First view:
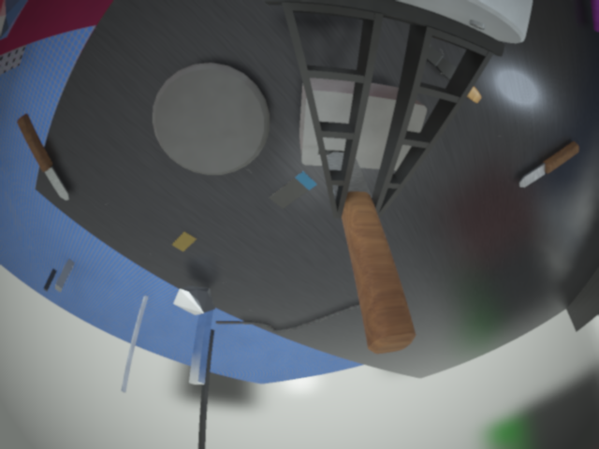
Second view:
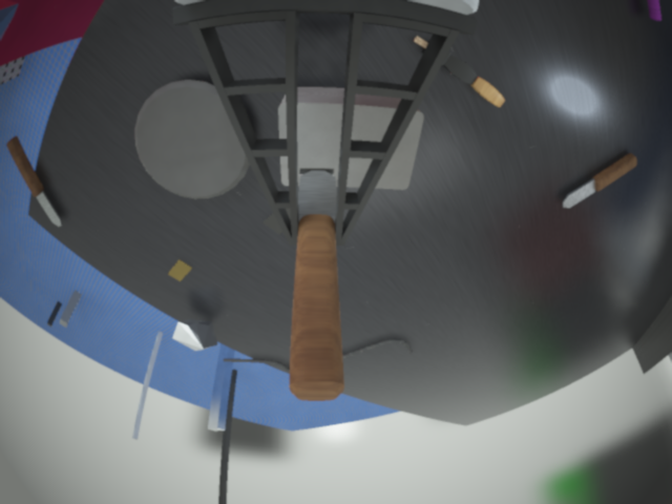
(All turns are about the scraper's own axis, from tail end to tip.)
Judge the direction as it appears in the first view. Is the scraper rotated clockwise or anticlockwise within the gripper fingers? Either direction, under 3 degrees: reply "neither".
neither
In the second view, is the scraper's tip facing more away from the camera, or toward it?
away
